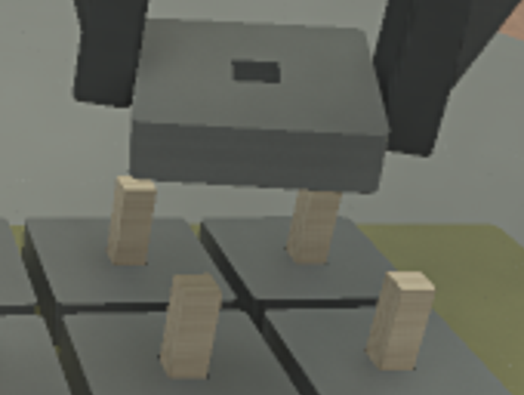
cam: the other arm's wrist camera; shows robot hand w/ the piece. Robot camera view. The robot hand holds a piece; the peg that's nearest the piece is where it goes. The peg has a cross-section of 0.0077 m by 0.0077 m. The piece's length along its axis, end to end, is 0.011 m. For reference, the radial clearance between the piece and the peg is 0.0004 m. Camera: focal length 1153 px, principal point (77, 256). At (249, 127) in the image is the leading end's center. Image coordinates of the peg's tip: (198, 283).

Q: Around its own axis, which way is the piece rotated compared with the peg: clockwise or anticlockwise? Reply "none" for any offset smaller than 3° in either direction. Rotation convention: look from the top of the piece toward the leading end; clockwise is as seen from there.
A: Clockwise
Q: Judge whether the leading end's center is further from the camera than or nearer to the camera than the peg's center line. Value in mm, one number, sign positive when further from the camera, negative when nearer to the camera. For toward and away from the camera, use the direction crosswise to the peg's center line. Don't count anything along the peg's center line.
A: 1.1
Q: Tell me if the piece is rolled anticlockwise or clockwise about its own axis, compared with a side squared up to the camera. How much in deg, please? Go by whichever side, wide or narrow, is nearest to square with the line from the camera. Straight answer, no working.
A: 4.2° anticlockwise
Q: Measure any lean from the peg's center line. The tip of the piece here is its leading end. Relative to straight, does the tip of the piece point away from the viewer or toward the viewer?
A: away
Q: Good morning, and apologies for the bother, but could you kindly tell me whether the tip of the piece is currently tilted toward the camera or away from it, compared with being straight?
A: Away
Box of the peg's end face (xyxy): [174, 273, 222, 293]
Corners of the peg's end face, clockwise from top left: (174, 274), (210, 273), (222, 293), (185, 293)
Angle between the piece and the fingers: 11.3°
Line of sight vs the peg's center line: 61.7°
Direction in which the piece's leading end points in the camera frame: [-0.01, 0.82, 0.58]
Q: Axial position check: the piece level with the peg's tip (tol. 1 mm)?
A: No
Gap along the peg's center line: 33.5 mm
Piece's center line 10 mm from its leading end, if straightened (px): (259, 76)
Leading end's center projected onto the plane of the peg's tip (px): (219, 284)
